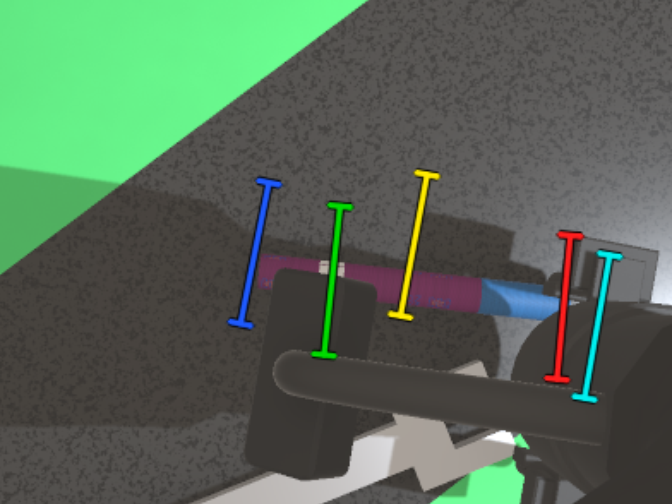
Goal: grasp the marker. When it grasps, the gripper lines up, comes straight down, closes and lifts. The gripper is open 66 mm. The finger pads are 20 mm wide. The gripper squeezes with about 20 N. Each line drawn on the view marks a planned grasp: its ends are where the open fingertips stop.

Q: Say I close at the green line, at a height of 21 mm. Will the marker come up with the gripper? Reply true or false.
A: false
